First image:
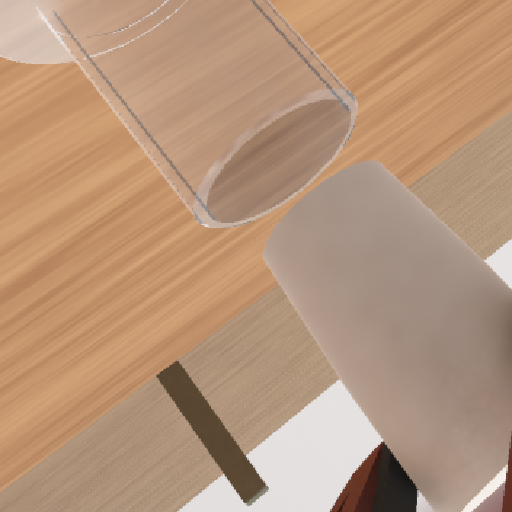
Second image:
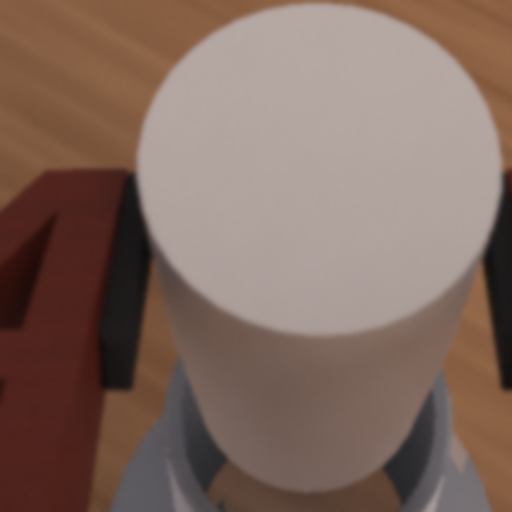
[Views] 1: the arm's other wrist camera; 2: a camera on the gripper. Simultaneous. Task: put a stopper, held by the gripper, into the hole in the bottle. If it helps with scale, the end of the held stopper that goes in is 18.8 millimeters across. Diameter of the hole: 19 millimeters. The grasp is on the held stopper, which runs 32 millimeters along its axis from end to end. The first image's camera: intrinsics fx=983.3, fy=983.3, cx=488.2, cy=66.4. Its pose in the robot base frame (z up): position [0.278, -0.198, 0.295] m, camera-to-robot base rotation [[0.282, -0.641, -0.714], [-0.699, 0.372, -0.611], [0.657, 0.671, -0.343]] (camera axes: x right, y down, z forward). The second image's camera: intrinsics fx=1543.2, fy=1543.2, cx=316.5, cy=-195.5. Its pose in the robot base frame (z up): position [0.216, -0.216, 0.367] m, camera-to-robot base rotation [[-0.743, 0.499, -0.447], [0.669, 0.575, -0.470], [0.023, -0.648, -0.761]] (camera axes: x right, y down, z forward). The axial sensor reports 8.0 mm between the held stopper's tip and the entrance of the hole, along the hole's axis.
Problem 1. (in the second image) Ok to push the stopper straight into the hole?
Yes. It's lined up and straight, so slide it straight in.
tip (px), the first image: (325, 213)
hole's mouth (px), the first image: (281, 162)
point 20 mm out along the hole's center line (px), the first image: (394, 298)
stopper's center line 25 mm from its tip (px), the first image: (477, 396)
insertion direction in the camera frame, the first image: [-0.66, -0.67, 0.34]
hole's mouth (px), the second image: (308, 412)
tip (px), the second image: (309, 373)
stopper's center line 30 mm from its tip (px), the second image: (319, 175)
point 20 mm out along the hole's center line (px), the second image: (314, 304)
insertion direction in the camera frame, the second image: [-0.02, 0.65, 0.76]
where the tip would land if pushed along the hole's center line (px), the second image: (307, 412)
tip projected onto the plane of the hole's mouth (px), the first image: (282, 161)
